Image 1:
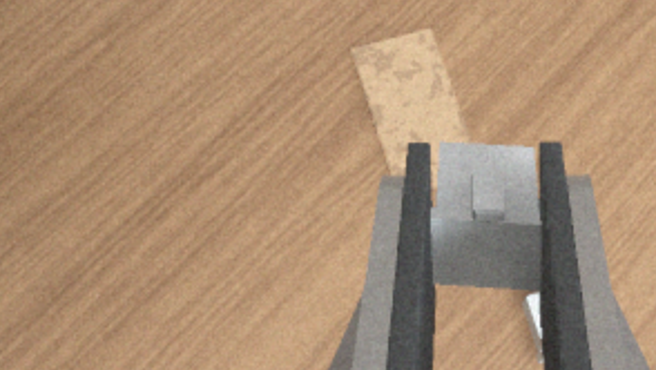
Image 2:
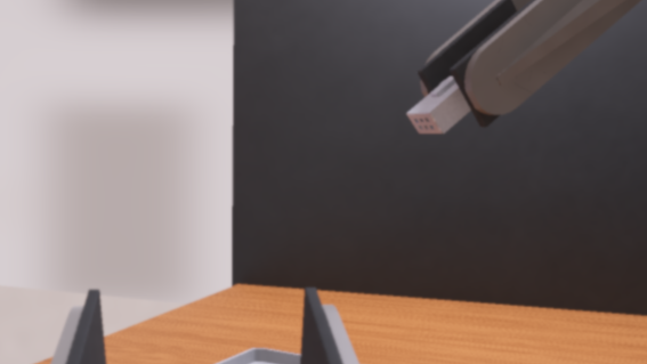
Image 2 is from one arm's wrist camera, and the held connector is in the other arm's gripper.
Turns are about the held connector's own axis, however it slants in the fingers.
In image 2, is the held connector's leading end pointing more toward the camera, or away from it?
Toward

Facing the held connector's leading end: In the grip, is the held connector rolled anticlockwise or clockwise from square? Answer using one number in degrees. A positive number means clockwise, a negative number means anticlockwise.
-4
